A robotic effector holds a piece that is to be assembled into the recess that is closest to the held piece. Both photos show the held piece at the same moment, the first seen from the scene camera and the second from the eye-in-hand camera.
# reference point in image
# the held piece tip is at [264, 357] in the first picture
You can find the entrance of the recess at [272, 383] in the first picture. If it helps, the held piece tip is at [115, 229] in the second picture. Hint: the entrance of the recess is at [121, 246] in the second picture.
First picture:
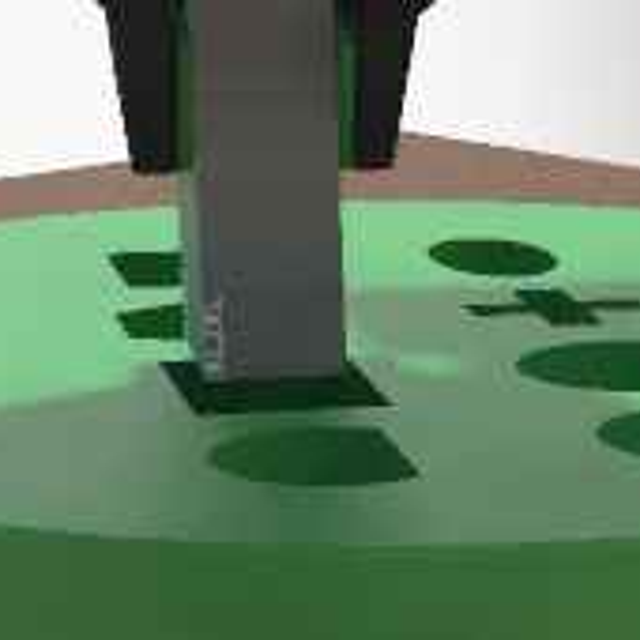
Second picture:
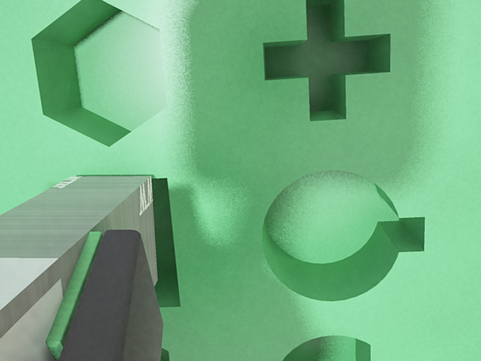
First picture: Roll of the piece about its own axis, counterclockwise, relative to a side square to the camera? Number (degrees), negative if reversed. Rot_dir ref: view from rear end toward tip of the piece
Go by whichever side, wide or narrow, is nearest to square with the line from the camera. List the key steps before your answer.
Across its tip, its midline runs from [195, 360] to [332, 355]
Square to the camera, that would run from [194, 358] to [333, 356]
So it's rolled about 7° counterclockwise
Answer: 7
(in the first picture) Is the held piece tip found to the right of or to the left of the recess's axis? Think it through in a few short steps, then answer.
Tip at [264, 357], recess at [272, 383]
Gap along the axis ≈ 2.1 mm
Pushed straight in, it lands at [265, 374]
Its miss has a component of 7.1 px left
Scale that way ≈ 8.57 px/mm
Offset = 7.1 / 8.57 = 0.8 mm
Answer: left
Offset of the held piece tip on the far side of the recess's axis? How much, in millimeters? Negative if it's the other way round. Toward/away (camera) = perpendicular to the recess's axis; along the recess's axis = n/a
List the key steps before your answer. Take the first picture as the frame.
The first picture: tip at [264, 357], recess at [272, 383]
The second picture: tip at [115, 229], recess at [121, 246]
Let g be the gap along the axis, d the offset away from the first picture's camera, and s the offset to the right in the first picture
s ≈ -0.8 mm
In the first picture it looks 3.0 mm out along the axis: 0.98 g + 0.22 d = 3.0
In the second picture it looks -1.9 mm out along the axis: 0.46 g - 0.73 d - 0.51 s = -1.9
Solving: g = 2.1 mm, d = 4.5 mm
Answer: 4.5
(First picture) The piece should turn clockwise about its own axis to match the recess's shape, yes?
no
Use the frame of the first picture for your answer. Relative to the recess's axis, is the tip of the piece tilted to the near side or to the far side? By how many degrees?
0 degrees
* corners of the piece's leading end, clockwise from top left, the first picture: [185, 340], [319, 335], [347, 375], [206, 380]
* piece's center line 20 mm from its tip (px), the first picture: [256, 188]
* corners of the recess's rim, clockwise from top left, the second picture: [60, 183], [167, 177], [180, 306], [79, 309]
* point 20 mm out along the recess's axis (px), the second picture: [86, 288]
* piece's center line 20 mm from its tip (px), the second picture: [77, 268]
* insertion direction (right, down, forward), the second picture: [0.06, -0.23, 0.97]
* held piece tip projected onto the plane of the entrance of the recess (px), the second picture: [118, 226]
